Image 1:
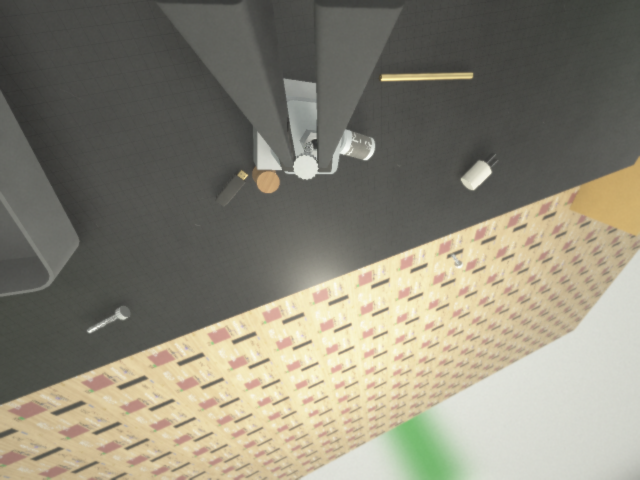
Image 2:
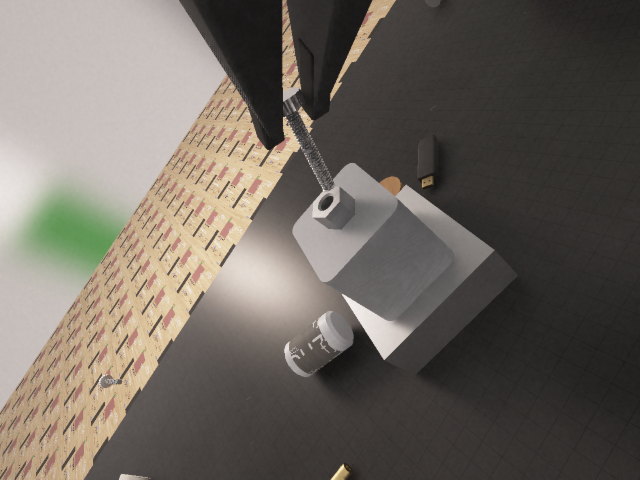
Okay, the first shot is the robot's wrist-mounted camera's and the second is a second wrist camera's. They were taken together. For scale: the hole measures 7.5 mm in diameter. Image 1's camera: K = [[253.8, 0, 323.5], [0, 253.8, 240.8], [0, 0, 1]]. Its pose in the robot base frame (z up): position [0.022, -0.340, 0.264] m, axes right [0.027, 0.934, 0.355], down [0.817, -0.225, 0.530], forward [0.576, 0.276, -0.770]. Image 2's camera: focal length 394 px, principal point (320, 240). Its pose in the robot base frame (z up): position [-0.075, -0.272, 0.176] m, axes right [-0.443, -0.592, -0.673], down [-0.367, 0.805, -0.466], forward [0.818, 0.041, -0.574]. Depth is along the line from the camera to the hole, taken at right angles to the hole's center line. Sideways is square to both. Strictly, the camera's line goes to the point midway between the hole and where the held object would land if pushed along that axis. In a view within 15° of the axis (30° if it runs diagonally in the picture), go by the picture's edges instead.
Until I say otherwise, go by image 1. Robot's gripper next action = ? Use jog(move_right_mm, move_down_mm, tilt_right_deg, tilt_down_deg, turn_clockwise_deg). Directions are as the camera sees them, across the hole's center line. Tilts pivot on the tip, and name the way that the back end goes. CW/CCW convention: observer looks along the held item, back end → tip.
jog(5.7, 0.0, 21, -2, 0)
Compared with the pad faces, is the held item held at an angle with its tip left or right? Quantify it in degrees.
0°
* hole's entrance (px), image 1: (315, 144)
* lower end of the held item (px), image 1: (309, 146)
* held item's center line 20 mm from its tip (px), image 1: (307, 155)
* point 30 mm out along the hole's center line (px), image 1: (331, 155)
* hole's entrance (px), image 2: (325, 201)
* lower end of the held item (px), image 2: (329, 187)
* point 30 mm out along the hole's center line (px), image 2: (275, 162)
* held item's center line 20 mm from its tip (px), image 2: (309, 148)
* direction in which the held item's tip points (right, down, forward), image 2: [0.42, 0.73, 0.54]
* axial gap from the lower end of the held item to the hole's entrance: 2.9 mm
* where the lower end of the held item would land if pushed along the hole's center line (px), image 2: (333, 191)
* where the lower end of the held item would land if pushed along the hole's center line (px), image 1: (308, 145)
